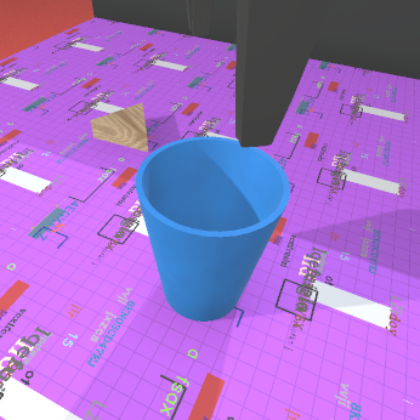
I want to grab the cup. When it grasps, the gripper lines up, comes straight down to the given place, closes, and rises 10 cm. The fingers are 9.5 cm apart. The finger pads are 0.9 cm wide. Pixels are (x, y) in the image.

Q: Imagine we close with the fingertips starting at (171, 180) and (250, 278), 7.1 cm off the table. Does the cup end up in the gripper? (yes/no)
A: yes
